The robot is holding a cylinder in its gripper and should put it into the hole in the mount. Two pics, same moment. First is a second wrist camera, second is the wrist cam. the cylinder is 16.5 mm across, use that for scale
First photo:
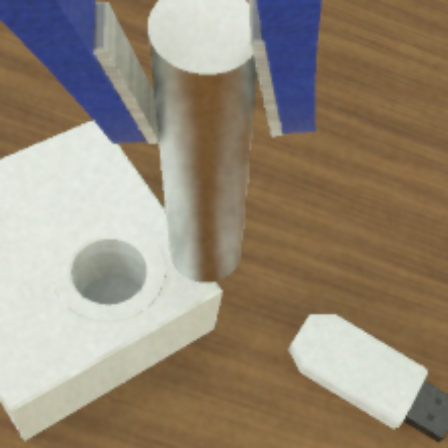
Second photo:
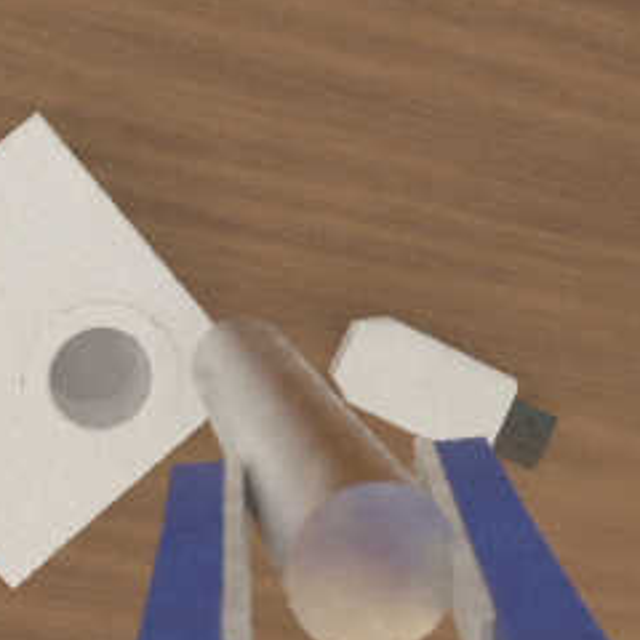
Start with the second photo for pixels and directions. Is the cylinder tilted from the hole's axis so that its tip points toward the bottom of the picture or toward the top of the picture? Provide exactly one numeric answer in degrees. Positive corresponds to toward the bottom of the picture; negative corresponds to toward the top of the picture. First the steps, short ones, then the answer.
Tip at [242, 366]
50 mm back along its center line: [306, 465]
If it were straight, that would be at [336, 444]
The difference has a component of 19.7 px toward the bottom of the picture
At about 8.39 px/mm, that's 19.7 / 8.39 = 2.3 mm
Its rear end leans asin(2.3 / 50) = 3° that way, so its tip points toward the top of the picture
So: -3
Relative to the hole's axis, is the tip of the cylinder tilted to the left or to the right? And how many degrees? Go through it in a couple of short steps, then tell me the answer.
Tip at [242, 366]
50 mm back along its center line: [306, 465]
If it were straight, that would be at [336, 444]
The difference has a component of 29.4 px to the left
At about 8.16 px/mm, that's 29.4 / 8.16 = 3.6 mm
Its rear end leans asin(3.6 / 50) = 4° that way, so its tip points to the right
So: Right, 4 degrees
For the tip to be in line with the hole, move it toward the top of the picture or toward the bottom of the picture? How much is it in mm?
Down, 3.1 mm
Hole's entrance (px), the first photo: [109, 270]
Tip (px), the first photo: [206, 250]
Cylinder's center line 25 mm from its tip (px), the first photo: [205, 200]
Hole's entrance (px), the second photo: [101, 379]
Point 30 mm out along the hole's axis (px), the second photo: [123, 420]
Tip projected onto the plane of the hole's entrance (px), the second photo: [228, 355]
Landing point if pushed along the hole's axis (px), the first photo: [202, 269]
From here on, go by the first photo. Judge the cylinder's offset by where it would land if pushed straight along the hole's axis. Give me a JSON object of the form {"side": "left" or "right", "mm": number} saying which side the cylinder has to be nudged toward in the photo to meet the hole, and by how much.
{"side": "left", "mm": 21.8}
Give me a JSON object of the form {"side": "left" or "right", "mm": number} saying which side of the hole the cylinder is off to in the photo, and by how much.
{"side": "right", "mm": 21.8}
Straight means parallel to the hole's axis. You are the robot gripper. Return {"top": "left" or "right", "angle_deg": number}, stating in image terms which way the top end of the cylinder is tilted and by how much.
{"top": "left", "angle_deg": 4}
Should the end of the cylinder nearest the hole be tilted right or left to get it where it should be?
left
